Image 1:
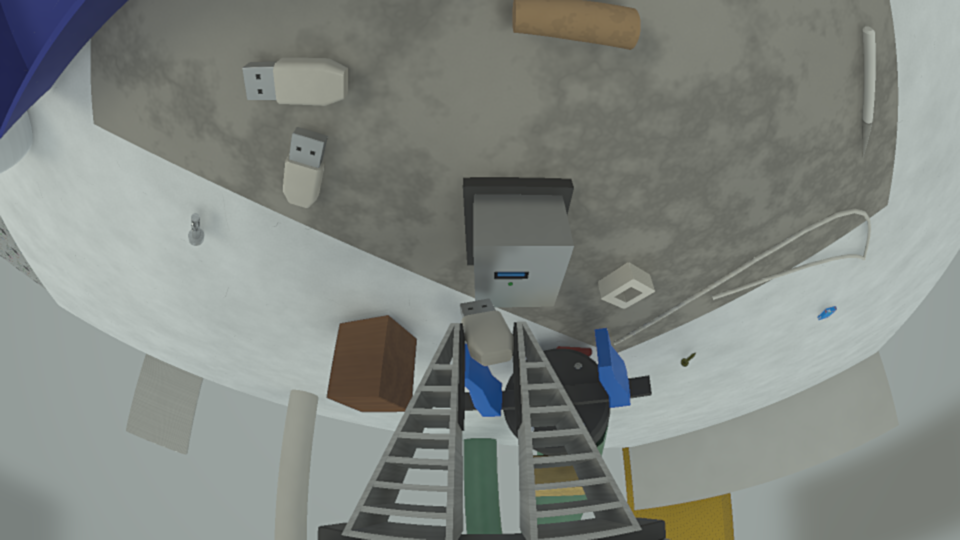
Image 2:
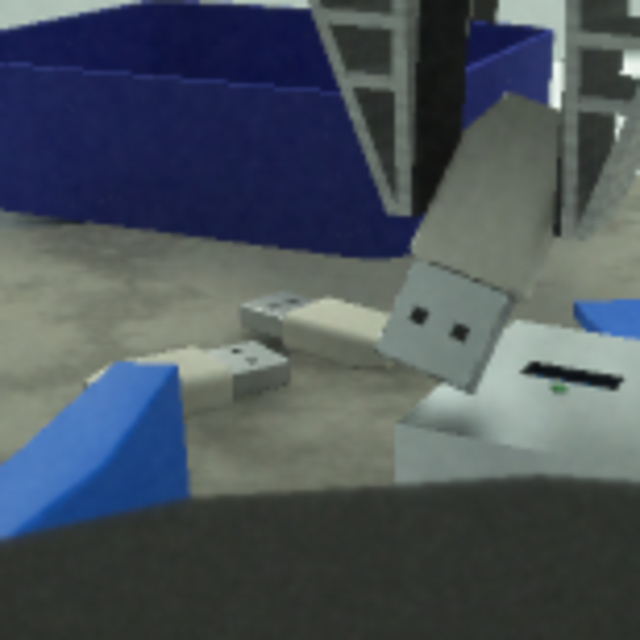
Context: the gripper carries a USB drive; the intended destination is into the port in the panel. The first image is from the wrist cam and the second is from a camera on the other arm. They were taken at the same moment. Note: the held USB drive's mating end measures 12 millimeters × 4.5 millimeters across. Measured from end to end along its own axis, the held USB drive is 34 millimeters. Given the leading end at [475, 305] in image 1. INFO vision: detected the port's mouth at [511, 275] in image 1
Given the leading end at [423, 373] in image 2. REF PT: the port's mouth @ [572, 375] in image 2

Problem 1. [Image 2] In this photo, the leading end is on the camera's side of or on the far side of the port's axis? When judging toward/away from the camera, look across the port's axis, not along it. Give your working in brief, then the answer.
Image 2: leading end at [423, 373], port at [572, 375]
Image 1: leading end at [475, 305], port at [511, 275]
Let g be the gap along the axis, d the offset away from image 2's camera, and s the offset to the right in image 2
s ≈ -17.6 mm
In image 2 it looks -0.9 mm out along the axis: 0.93 g + 0.36 d + 0.02 s = -0.9
In image 1 it looks 10.7 mm out along the axis: 0.83 g - 0.55 d - 0.13 s = 10.7
Solving: g = 3.4 mm, d = -10.2 mm
So: Camera's side
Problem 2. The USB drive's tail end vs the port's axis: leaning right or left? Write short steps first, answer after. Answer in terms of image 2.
Leading end at [423, 373]
30 mm back along its center line: [529, 142]
If it were straight, that would be at [432, 115]
The difference has a component of 95.5 px right
At about 8.81 px/mm, that's 95.5 / 8.81 = 10.8 mm
Its tail end leans asin(10.8 / 30) = 21° that way, so its leading end points left
So: Right
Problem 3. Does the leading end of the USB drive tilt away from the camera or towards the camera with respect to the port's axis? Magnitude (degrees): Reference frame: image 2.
Towards, 27 degrees
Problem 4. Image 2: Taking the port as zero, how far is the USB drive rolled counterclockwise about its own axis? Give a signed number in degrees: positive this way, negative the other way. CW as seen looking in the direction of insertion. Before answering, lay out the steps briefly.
Across its leading end, its midline runs from [378, 353] to [469, 393]
Matched to the port, that would run from [378, 354] to [469, 393]
So it's rolled about 1° counterclockwise
So: 1
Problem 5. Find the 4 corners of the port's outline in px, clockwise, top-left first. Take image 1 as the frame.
[494, 271], [529, 271], [527, 279], [493, 279]
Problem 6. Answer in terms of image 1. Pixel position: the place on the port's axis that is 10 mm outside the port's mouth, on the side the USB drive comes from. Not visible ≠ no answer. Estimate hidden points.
[513, 299]
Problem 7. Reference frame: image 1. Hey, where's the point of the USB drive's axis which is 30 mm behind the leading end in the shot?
[493, 349]
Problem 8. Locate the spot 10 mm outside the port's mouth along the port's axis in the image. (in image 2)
[577, 298]
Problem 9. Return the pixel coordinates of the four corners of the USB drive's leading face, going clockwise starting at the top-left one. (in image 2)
[372, 349], [465, 389], [474, 396], [383, 357]
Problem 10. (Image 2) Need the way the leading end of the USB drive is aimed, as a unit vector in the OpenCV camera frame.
[-0.40, 0.89, -0.21]
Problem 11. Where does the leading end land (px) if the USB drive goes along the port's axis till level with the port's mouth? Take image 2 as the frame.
[422, 400]
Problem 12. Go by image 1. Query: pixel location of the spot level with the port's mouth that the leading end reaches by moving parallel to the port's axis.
[475, 298]
